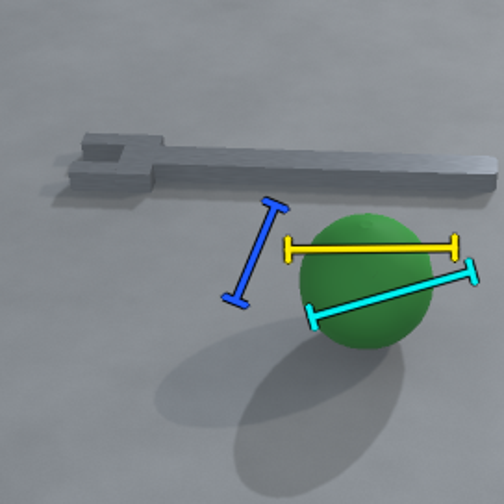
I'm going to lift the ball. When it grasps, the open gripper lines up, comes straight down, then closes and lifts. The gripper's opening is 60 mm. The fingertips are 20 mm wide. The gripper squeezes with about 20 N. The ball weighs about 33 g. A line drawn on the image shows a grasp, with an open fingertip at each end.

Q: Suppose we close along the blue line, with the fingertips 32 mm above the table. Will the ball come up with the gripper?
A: No
